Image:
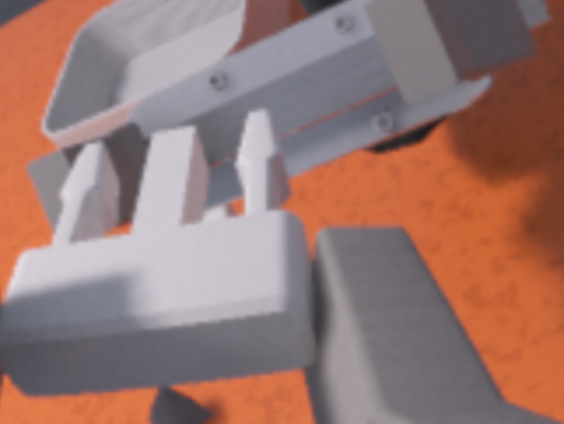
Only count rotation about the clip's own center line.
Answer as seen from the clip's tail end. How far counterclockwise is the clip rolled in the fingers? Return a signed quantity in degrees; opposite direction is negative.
+17

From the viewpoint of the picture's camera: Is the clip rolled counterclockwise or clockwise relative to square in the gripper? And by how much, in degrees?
17° counterclockwise

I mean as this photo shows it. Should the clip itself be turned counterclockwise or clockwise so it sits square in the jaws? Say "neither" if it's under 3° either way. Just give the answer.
clockwise
